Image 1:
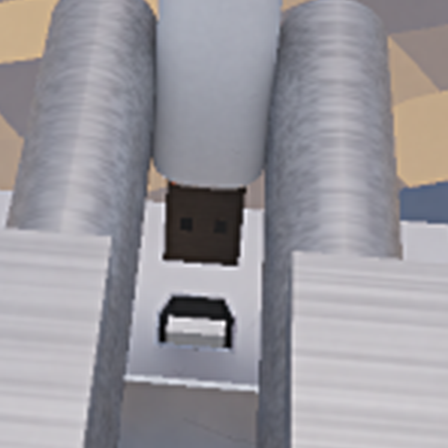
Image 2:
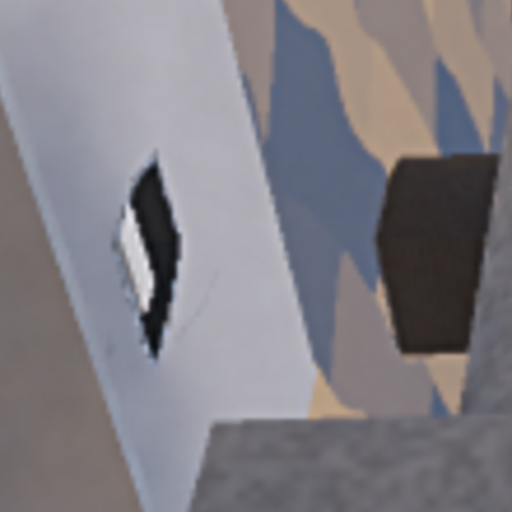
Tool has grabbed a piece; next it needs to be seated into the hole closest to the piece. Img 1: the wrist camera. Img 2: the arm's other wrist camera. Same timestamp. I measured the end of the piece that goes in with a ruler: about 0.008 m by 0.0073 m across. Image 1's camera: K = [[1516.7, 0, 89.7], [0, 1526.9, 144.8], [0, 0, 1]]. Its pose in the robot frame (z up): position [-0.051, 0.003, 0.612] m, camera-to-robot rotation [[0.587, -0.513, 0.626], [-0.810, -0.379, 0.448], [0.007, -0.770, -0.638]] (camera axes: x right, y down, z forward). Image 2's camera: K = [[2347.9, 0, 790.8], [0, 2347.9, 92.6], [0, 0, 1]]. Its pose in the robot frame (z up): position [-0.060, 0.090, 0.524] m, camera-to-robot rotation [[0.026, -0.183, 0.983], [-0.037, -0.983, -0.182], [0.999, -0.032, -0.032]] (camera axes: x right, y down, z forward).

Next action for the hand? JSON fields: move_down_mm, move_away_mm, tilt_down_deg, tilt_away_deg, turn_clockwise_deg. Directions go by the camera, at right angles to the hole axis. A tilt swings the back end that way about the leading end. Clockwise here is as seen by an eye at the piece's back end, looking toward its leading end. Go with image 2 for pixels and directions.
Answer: {"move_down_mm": -0.1, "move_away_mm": 0.1, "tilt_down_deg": 0, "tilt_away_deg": 0, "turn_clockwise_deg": 0}
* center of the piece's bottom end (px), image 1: [202, 241]
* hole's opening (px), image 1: [196, 321]
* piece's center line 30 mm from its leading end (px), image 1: [219, 8]
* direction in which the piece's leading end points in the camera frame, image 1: [-0.01, 0.77, 0.64]
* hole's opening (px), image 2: [151, 252]
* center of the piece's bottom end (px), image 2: [394, 247]
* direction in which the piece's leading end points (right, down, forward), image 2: [-1.00, 0.03, 0.03]
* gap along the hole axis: 12.3 mm
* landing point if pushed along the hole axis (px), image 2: [150, 254]
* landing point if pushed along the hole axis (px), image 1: [196, 322]
